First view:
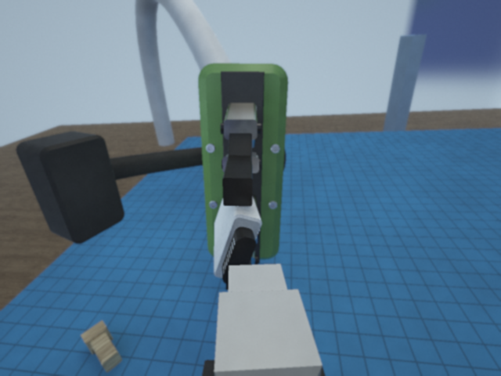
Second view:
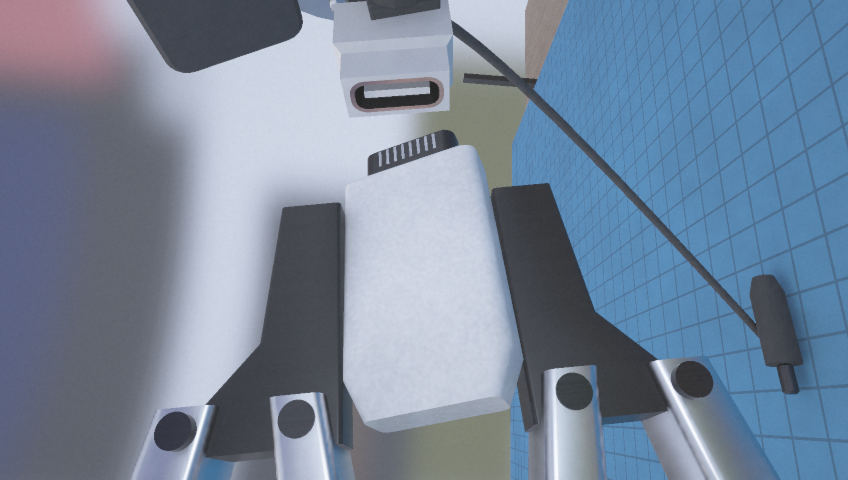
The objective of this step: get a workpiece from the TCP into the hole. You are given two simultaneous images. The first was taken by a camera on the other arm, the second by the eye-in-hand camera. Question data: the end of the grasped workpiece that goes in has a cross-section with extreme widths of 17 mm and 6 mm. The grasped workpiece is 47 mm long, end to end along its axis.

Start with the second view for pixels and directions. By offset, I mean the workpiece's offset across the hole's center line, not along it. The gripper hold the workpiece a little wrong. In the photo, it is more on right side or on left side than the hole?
Right side
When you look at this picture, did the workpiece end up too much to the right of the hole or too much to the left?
right
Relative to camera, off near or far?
Near
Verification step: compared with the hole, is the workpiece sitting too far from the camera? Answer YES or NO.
NO
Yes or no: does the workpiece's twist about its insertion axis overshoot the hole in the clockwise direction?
No
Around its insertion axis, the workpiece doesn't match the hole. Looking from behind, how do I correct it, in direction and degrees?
Clockwise by 18.8°
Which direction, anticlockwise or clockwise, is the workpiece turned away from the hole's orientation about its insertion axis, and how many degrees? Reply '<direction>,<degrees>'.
anticlockwise,18.8
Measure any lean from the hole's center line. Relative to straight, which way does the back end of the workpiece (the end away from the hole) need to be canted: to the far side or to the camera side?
Far side
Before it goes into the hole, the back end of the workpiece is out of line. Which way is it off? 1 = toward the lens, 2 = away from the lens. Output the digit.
1
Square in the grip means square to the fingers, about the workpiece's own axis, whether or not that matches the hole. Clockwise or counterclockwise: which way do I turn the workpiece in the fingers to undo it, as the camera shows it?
clockwise
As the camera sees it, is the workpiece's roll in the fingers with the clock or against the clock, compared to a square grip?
against the clock
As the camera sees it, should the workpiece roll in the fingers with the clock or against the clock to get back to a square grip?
with the clock
